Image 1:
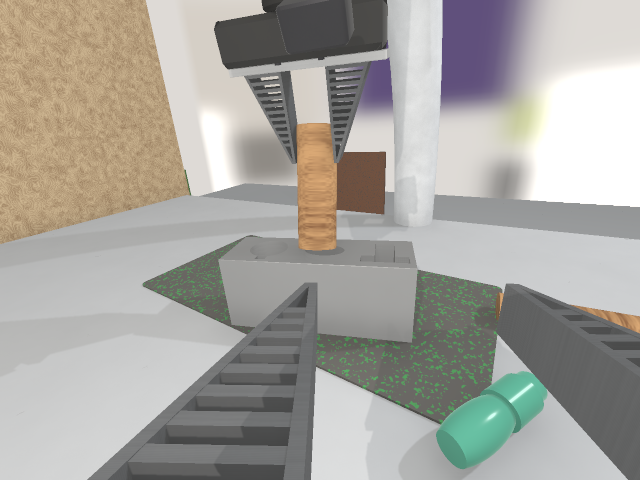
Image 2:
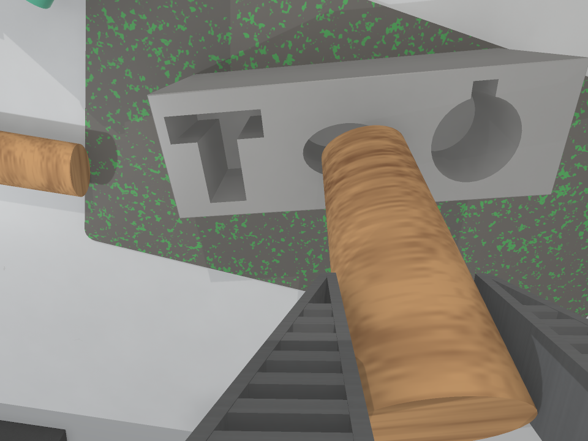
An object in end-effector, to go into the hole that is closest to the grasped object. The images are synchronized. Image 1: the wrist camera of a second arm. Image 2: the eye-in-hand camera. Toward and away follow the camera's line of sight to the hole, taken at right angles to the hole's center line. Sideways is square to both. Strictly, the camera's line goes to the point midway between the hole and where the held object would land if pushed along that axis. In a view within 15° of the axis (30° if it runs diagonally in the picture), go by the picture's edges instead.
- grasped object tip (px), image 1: (317, 247)
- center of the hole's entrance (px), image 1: (324, 250)
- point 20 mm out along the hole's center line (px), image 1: (323, 230)
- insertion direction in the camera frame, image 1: [0.06, 0.93, 0.37]
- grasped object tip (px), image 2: (362, 151)
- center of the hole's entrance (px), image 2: (345, 151)
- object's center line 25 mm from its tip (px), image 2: (370, 182)
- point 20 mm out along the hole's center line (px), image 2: (351, 166)
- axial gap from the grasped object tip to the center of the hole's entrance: 2.4 mm
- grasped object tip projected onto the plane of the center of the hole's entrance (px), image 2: (361, 149)
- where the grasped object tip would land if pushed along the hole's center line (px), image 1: (317, 249)
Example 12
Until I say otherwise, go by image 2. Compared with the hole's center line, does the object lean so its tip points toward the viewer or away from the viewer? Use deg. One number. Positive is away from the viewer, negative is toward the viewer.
-10
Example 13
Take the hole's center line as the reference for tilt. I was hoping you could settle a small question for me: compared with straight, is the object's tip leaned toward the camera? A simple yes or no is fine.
Yes
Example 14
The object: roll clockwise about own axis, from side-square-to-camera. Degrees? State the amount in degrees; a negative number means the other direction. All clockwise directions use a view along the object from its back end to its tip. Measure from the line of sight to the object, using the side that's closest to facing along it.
3
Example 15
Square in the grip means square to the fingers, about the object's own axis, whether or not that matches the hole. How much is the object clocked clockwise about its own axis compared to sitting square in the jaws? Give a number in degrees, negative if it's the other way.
-16
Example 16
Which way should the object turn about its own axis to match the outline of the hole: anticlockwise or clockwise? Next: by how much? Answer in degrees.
12° clockwise
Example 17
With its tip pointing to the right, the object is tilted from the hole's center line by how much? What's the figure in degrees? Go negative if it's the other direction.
5
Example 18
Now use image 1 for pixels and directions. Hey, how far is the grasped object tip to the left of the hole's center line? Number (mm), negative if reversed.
6.9
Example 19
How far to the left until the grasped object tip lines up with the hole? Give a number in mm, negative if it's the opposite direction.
-6.9
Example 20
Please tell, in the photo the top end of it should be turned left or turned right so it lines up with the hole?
left
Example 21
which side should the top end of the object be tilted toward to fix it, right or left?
left
